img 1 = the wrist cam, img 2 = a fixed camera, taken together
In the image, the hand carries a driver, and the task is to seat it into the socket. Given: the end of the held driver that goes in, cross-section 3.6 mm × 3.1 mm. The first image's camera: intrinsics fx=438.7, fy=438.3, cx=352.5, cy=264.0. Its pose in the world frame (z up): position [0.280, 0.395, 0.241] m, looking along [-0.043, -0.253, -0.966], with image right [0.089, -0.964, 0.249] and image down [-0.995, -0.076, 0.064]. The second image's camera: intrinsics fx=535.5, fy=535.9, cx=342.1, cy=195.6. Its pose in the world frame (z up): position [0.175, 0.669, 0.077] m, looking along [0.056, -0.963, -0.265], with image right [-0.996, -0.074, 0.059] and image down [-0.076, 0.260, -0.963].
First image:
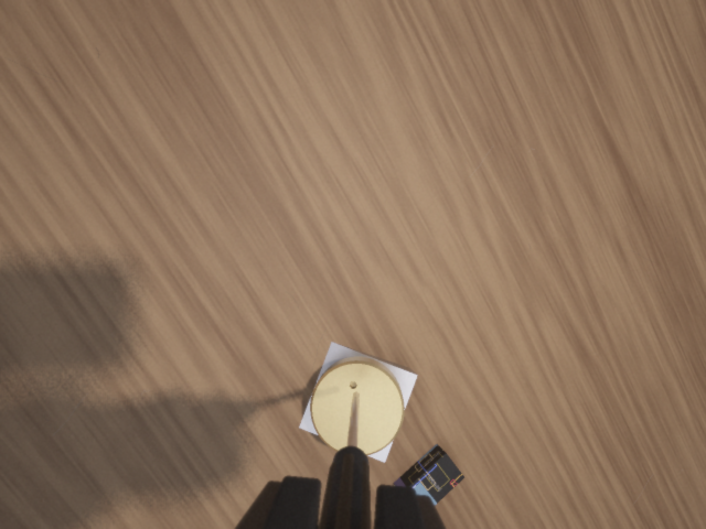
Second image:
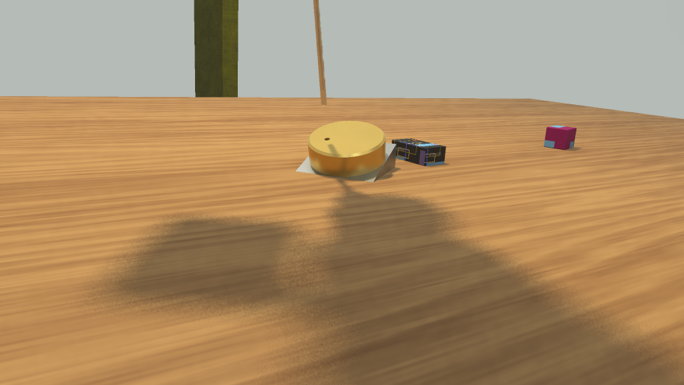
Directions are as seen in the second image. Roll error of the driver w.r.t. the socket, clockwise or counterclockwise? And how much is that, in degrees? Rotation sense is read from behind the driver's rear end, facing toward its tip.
Hard to tell from this view: probably between 4° counterclockwise and 43° counterclockwise. A closer look or another angle would help.
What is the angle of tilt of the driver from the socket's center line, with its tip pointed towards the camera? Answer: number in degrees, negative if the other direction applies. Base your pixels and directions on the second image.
1
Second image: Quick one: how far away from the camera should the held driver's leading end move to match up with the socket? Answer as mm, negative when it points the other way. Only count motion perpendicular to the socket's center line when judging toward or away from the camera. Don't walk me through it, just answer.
-3
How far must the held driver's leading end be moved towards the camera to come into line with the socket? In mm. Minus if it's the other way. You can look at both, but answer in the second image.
3
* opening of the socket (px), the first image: (353, 385)
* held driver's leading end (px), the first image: (356, 395)
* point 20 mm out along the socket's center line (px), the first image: (351, 394)
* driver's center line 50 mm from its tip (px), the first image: (353, 429)
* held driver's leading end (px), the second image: (324, 104)
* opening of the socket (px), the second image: (327, 138)
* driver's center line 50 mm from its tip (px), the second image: (317, 22)
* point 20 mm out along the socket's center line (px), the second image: (324, 109)
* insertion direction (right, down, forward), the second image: [0.06, 0.84, 0.54]
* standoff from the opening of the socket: 22 mm
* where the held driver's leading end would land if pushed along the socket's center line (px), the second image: (326, 137)
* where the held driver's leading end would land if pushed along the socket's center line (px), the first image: (358, 384)
